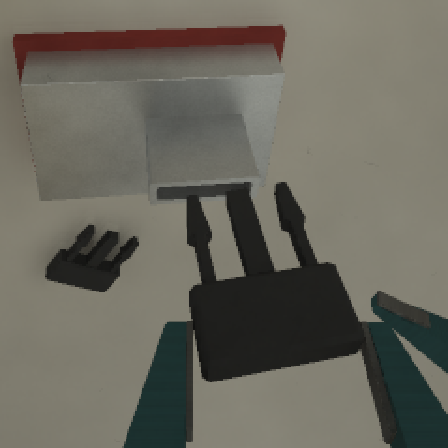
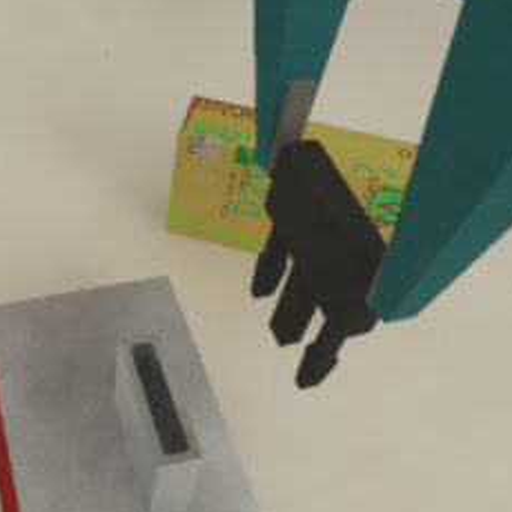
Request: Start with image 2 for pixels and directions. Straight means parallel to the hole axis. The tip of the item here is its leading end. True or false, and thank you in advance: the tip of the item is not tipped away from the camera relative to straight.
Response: False
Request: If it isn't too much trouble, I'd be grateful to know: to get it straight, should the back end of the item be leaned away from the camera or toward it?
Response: Away
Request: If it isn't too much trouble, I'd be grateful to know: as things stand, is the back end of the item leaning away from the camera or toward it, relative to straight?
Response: Toward
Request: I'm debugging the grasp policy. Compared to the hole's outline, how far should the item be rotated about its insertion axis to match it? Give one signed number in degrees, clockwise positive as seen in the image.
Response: 3°
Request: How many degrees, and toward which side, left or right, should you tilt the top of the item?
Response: 2 degrees, left
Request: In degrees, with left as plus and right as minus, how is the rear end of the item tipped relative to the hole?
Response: -2°
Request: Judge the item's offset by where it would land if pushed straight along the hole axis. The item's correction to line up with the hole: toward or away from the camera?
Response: Toward
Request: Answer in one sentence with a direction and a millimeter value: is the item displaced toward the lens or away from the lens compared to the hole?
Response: It is displaced 9.5 mm away from the lens.
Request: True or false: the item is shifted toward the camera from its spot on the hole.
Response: False
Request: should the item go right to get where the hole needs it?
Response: no
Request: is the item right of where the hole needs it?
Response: yes
